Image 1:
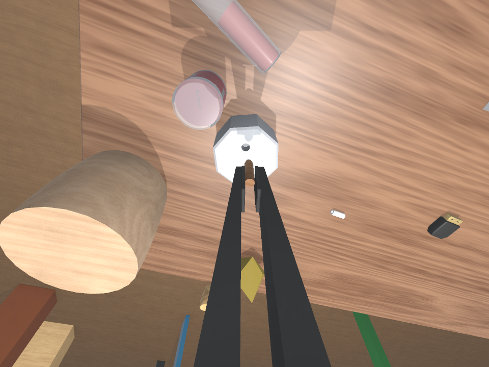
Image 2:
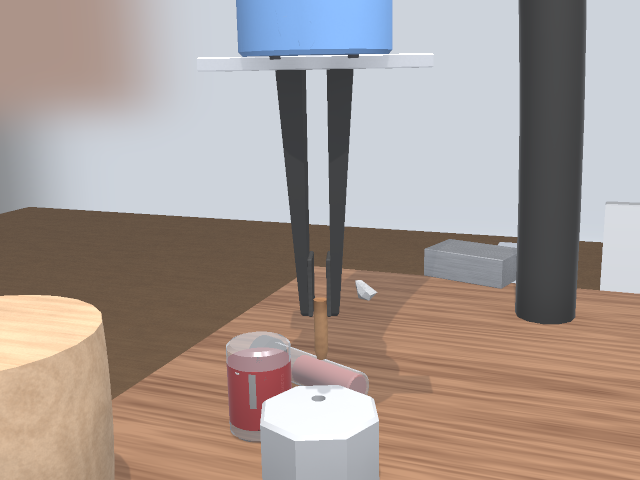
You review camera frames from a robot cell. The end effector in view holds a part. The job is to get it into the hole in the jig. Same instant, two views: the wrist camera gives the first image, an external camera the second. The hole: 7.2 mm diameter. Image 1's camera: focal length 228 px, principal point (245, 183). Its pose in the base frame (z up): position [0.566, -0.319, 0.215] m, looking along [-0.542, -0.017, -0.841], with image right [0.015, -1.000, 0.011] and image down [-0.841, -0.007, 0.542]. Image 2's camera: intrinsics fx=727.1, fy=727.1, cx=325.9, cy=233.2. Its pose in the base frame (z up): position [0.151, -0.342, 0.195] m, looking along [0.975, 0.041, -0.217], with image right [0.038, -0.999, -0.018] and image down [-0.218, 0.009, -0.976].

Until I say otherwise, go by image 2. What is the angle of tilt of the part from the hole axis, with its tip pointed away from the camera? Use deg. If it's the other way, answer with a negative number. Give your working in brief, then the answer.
If it were straight, the part would be seen about 68° from end-on
It's seen about 68° from end-on
Its tail end leans 68 - 68 = 0°
Answer: 0
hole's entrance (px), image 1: (245, 147)
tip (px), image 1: (248, 161)
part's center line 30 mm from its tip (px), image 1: (249, 183)
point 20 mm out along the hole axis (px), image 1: (245, 157)
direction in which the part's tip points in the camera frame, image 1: [-0.01, -0.54, 0.84]
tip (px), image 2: (321, 358)
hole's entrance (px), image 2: (318, 398)
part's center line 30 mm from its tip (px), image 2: (320, 299)
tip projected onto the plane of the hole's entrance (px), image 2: (322, 400)
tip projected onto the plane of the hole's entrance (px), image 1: (248, 149)
